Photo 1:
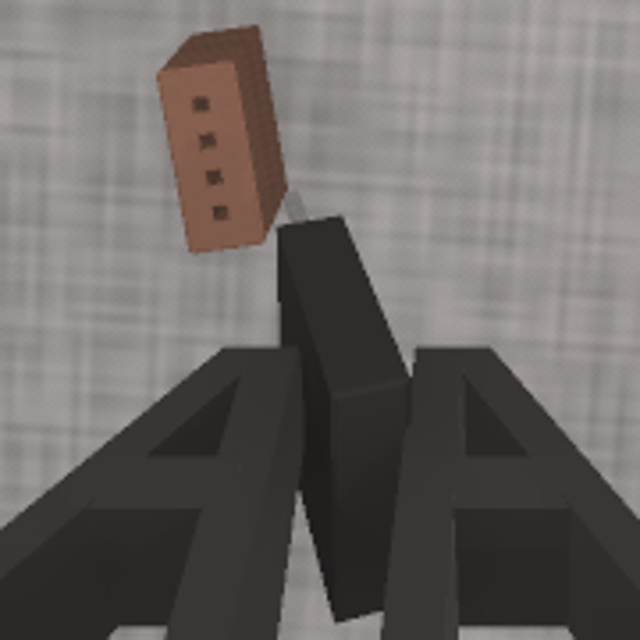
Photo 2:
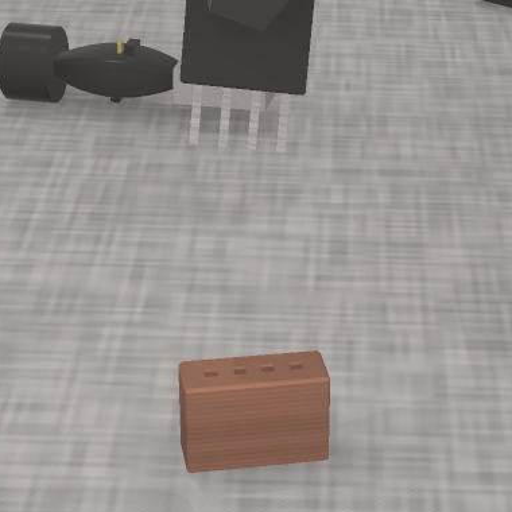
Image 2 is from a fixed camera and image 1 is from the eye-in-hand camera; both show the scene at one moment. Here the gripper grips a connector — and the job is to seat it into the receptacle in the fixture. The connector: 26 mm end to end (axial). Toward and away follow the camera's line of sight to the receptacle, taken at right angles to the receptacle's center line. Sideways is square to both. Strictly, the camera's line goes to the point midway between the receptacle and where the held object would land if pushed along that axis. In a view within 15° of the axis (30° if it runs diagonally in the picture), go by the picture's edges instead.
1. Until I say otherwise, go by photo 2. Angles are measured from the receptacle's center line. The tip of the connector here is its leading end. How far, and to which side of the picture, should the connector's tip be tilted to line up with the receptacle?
5.6° to the right
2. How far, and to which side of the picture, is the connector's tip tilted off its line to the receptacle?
5.6° to the left
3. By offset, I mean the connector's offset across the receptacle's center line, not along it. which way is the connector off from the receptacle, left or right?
left
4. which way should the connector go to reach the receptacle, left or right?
right
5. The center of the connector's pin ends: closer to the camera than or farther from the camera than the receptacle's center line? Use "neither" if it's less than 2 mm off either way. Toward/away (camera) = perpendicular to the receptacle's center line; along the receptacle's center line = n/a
farther
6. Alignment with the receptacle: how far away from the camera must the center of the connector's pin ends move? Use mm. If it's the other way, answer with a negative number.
-12
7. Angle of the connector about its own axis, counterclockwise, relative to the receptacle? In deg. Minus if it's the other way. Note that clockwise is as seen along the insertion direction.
-8.4
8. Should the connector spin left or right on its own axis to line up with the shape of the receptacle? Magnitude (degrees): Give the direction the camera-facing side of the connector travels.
right, 8.4 degrees
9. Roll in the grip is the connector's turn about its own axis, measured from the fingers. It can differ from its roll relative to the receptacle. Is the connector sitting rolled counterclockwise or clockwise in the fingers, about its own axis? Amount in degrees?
clockwise, 1.1 degrees
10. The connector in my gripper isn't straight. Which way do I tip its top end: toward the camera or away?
Toward the camera.
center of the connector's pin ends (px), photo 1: [292, 262]
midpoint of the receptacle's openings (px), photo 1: [210, 160]
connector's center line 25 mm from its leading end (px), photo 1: [369, 494]
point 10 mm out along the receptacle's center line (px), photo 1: [181, 206]
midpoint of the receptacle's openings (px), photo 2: [253, 369]
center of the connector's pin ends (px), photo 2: [236, 148]
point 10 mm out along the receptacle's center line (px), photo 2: [253, 296]
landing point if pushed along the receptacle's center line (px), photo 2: [238, 321]
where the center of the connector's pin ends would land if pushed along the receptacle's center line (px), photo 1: [339, 141]
